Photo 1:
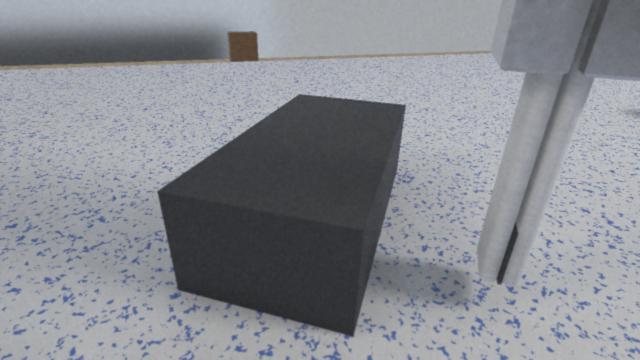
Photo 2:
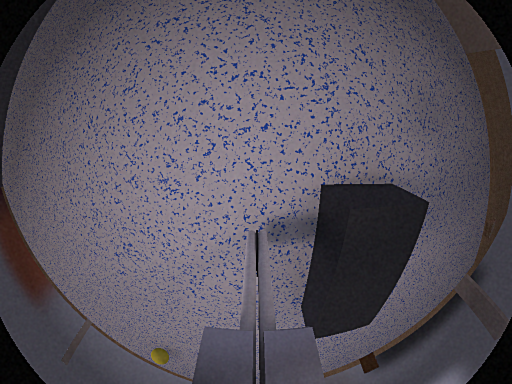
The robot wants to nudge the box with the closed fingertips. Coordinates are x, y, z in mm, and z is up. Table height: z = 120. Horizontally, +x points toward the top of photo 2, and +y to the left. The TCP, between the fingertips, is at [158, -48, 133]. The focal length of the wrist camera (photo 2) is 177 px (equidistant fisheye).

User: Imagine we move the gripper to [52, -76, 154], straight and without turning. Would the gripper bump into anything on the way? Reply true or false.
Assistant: false

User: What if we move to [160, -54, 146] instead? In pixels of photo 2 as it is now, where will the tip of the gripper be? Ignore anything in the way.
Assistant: [266, 252]

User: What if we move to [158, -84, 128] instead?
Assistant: [305, 238]
